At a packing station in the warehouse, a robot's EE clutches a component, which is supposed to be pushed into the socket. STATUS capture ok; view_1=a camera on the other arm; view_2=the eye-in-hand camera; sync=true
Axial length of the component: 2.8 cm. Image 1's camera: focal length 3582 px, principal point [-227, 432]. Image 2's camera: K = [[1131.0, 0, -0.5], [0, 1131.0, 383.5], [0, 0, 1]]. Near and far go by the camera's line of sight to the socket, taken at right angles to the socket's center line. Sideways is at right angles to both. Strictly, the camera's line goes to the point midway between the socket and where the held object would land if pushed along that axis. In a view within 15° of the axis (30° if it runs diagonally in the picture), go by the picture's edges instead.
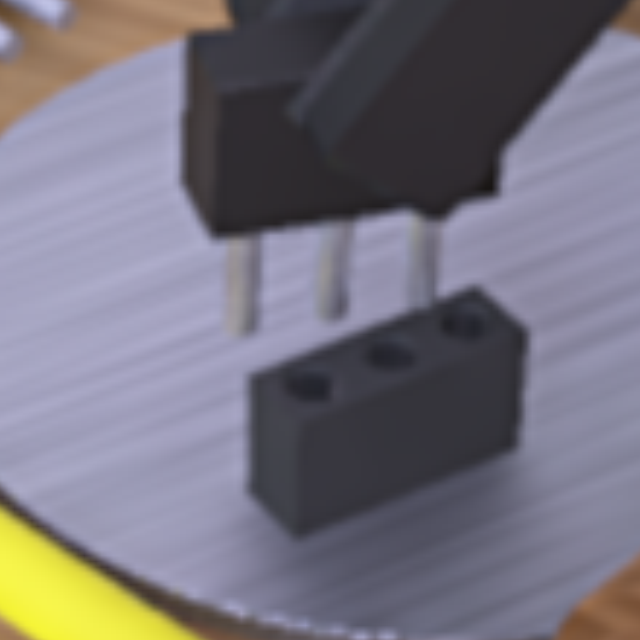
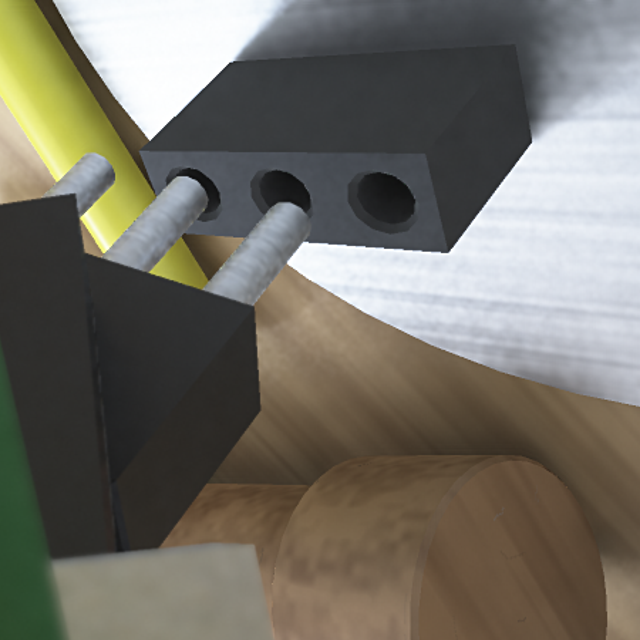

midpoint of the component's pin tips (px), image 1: [328, 311]
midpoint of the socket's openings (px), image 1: [389, 352]
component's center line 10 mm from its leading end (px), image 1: [336, 216]
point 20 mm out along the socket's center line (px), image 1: [399, 163]
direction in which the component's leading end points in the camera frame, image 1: [0.04, 0.78, 0.63]
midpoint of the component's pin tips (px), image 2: [189, 194]
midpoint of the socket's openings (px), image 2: [281, 198]
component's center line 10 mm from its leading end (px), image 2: [112, 278]
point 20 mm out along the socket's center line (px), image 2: [122, 374]
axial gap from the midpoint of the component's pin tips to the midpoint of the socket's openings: 4.2 mm
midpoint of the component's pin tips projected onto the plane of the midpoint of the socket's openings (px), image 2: [220, 161]
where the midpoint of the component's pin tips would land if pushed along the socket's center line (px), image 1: [327, 350]

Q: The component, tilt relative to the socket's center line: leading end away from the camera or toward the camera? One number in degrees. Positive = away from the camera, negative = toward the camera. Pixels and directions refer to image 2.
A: 1.9

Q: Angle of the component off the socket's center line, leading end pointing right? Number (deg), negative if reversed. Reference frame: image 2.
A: -1.3

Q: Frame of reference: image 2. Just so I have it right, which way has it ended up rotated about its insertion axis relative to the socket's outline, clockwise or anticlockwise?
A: Clockwise
